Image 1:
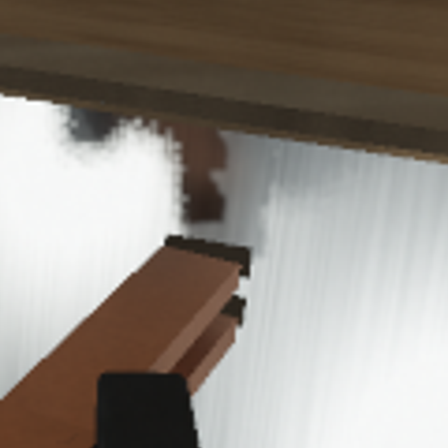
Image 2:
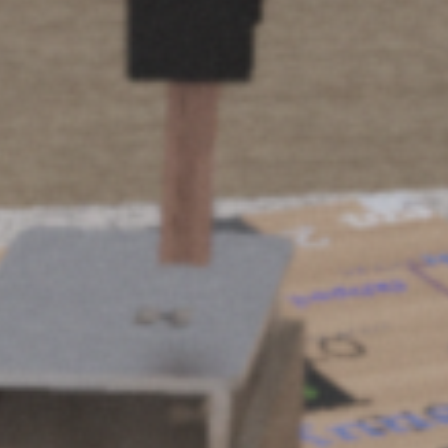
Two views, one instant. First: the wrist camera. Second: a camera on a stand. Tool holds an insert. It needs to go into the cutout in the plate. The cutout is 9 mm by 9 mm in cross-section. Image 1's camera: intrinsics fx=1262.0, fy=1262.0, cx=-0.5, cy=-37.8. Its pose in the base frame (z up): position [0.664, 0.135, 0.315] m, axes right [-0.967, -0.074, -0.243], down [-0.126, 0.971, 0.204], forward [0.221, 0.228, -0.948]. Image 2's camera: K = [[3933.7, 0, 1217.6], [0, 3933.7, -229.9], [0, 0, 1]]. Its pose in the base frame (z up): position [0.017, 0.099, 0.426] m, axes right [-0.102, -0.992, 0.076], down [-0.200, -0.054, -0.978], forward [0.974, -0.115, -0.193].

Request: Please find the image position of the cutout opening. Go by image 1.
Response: (204, 280)

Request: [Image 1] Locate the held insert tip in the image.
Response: (197, 292)

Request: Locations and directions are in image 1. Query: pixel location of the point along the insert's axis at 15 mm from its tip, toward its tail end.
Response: (135, 362)

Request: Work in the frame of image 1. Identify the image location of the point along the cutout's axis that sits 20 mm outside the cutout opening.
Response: (184, 379)

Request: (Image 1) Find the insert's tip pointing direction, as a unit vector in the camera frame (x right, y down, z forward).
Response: [0.49, -0.18, 0.85]

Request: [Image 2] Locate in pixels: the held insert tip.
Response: (184, 264)

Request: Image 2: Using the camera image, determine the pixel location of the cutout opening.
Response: (163, 316)

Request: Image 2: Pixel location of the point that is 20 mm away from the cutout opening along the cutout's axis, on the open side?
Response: (166, 204)

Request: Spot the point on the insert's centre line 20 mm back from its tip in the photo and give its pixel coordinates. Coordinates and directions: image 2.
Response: (190, 146)

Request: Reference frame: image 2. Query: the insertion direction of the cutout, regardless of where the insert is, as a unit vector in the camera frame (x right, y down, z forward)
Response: [-0.08, 0.98, 0.19]

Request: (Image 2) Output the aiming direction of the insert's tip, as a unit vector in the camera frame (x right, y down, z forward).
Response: [-0.03, 1.00, -0.07]

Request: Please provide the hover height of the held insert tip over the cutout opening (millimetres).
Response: 9.4 mm

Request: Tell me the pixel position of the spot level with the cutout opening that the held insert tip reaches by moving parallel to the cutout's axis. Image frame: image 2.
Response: (183, 317)

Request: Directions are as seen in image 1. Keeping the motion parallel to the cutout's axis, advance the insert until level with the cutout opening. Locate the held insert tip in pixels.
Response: (206, 251)

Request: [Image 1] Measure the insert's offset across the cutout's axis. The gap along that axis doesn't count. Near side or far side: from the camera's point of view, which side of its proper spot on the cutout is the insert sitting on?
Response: Near side

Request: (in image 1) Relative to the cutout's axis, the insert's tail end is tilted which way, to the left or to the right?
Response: left

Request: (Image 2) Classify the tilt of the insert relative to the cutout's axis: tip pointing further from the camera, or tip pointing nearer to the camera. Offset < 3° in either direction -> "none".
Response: nearer
